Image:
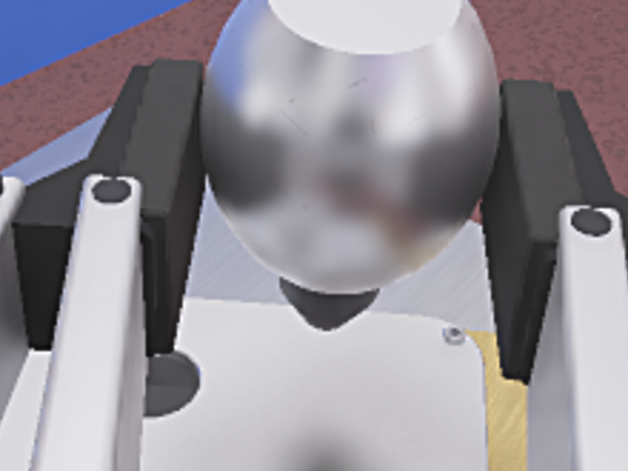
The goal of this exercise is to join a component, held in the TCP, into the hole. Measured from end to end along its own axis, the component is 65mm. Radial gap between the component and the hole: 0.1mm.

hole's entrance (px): (152, 380)
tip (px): (325, 311)
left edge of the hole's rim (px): (105, 383)
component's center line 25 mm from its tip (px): (337, 208)
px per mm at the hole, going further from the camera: 4.2
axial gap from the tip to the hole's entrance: 17.7 mm
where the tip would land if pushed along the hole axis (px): (324, 386)
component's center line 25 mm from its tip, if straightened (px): (327, 190)
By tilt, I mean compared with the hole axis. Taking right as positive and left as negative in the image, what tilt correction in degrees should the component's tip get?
3°
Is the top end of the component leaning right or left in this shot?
Right.
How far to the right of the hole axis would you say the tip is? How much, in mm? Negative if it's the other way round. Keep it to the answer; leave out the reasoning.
30.0
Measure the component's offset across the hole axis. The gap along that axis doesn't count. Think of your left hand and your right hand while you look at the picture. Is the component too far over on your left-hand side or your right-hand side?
It's too far over on the right-hand side.
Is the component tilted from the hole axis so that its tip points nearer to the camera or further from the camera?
further
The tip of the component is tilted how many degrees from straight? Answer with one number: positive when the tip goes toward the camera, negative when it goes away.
-9°
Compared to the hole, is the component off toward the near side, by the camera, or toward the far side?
Toward the near side, 3.5 mm.
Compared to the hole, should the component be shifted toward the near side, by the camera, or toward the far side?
Toward the far side, 3.5 mm.
